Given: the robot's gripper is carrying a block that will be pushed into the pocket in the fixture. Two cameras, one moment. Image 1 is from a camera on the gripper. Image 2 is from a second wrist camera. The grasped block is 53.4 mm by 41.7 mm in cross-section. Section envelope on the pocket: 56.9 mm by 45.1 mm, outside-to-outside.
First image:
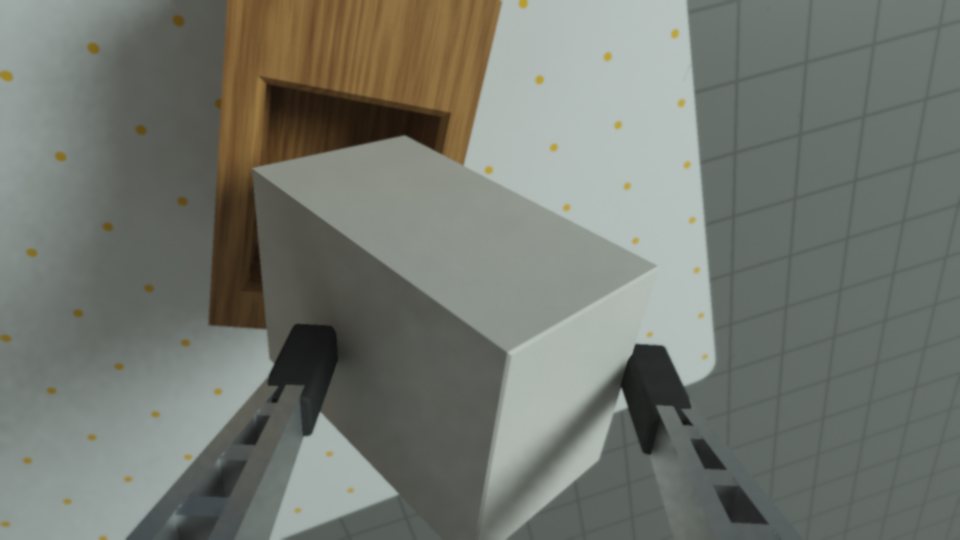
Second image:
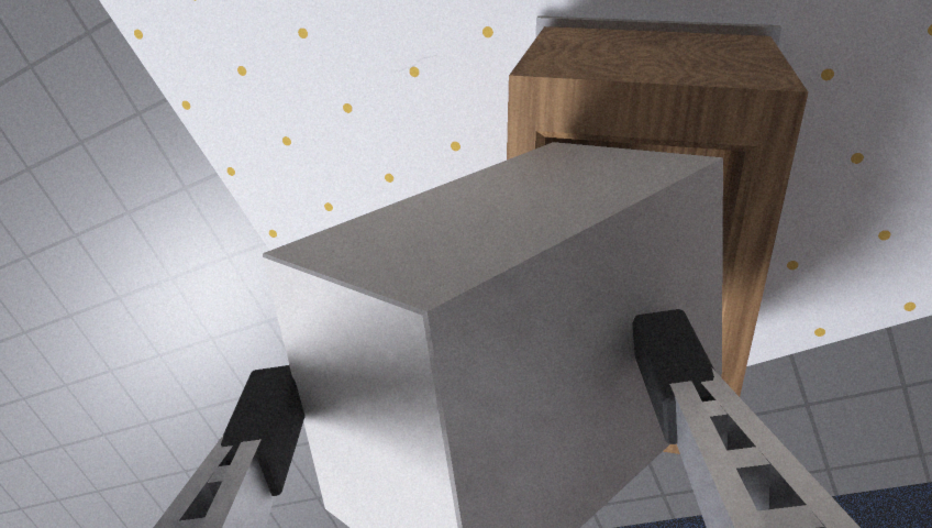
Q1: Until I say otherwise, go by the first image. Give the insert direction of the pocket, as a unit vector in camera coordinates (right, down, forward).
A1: [-0.23, -0.47, 0.85]
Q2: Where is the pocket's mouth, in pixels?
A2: x=342, y=204
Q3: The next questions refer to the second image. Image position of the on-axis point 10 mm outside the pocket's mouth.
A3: x=627, y=276
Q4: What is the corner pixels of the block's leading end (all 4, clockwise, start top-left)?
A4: x=556, y=143, x=722, y=159, x=720, y=393, x=572, y=343
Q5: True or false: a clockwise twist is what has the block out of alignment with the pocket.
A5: False
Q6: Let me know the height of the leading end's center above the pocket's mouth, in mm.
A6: 15.1
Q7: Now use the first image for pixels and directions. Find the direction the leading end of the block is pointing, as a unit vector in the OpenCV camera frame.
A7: [-0.70, -0.45, 0.56]
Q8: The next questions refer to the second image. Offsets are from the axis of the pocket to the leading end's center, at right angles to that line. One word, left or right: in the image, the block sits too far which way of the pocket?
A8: right
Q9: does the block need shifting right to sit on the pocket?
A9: no
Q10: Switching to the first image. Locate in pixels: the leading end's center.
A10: x=335, y=247
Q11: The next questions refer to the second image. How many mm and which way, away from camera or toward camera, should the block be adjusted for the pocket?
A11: 5.9 mm away from the camera.
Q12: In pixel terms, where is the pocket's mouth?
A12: x=629, y=257
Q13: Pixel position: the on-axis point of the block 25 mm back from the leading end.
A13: x=566, y=307
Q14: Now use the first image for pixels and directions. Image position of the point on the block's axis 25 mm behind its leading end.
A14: x=395, y=292
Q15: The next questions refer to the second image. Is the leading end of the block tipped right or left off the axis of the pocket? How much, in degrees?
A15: 32 degrees right
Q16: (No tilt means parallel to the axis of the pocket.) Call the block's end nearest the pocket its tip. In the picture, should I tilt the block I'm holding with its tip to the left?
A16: Yes
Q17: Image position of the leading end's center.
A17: x=636, y=265
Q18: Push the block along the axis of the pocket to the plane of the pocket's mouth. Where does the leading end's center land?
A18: x=637, y=236
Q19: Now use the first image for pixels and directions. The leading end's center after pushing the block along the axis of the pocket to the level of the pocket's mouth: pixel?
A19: x=334, y=223
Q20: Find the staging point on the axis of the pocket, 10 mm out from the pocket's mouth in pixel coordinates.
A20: x=343, y=218
